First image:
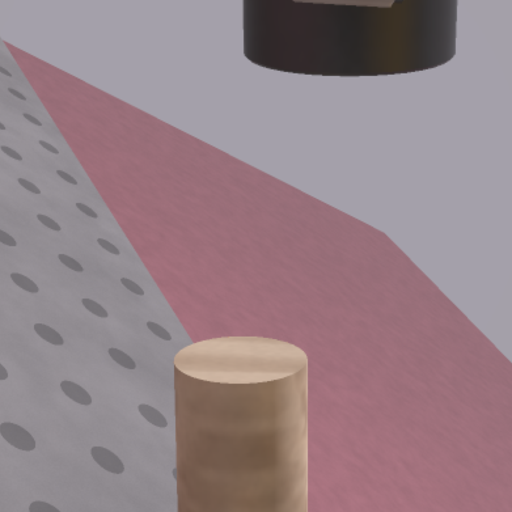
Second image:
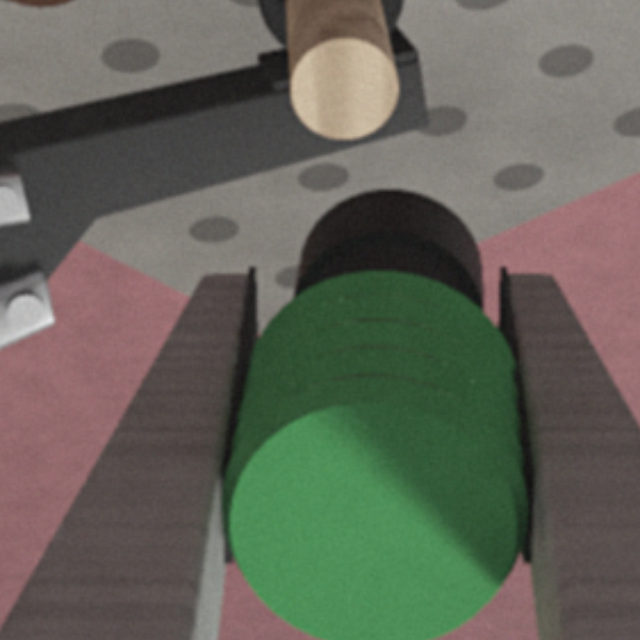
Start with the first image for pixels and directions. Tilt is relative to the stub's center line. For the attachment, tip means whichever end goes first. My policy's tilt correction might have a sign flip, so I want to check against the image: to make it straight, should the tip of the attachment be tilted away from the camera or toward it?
The tip should be tilted toward the camera.
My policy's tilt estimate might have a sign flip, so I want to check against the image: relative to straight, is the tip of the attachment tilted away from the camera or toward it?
The tip is tilted away from the camera.
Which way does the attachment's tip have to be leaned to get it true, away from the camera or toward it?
Toward
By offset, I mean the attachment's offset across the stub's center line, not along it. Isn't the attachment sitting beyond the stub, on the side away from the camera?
Yes
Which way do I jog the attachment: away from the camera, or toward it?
toward
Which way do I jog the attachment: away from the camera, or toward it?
toward
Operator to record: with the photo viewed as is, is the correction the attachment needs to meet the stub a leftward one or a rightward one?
Leftward
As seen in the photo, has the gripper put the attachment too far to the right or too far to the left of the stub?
It has put it too far to the right.
